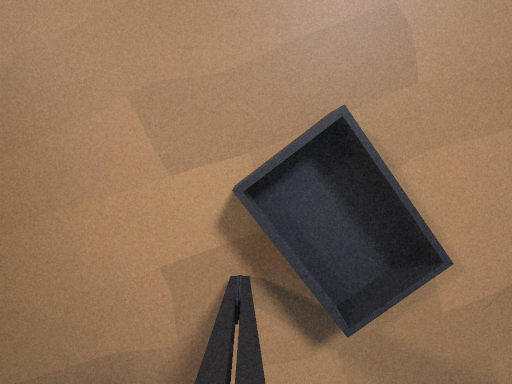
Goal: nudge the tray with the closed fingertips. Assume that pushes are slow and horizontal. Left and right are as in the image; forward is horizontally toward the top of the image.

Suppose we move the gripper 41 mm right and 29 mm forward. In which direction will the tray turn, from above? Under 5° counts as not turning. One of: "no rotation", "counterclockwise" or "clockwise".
no rotation

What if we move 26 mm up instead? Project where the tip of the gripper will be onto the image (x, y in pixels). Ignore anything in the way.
(238, 309)
